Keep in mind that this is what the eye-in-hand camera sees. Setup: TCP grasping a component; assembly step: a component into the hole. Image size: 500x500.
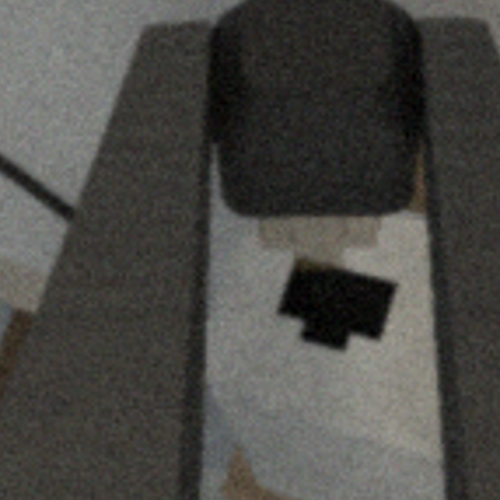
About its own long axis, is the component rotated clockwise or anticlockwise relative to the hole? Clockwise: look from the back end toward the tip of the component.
anticlockwise

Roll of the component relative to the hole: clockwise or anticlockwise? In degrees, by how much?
anticlockwise, 19 degrees

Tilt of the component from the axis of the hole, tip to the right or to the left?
left

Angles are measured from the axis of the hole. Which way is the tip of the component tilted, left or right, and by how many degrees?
Left, 6 degrees
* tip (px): x=318, y=219
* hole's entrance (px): x=337, y=298
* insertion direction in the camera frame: [0.07, 0.43, 0.90]
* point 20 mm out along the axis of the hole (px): x=318, y=231
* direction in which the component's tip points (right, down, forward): [-0.02, 0.47, 0.88]
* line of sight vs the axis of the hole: 21 degrees
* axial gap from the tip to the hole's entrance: 23 mm
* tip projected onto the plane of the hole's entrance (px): x=339, y=297
